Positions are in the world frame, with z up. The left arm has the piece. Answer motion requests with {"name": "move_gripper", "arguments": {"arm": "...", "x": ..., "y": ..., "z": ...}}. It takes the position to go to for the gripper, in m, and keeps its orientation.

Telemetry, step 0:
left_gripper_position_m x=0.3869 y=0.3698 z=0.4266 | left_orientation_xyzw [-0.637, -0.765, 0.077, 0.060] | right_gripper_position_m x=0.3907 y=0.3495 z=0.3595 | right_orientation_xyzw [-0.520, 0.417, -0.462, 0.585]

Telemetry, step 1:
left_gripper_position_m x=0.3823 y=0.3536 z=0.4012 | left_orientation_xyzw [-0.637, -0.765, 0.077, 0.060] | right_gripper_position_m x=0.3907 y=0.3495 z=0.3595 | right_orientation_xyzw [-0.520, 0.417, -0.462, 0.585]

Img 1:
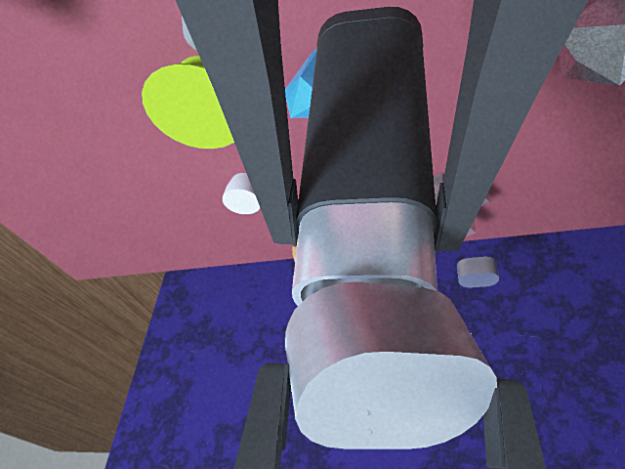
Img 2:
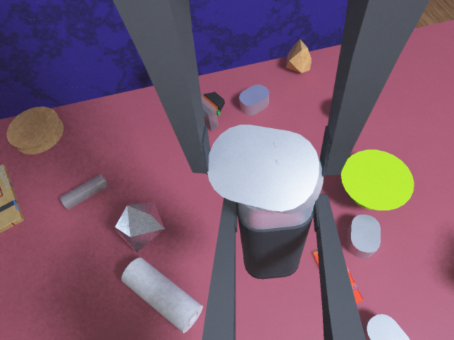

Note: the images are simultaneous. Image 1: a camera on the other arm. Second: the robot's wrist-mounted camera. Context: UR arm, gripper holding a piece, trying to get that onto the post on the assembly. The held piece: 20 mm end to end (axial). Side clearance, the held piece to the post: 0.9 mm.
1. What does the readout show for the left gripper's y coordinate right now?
0.3536 m
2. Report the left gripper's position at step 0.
x=0.3869 y=0.3698 z=0.4266
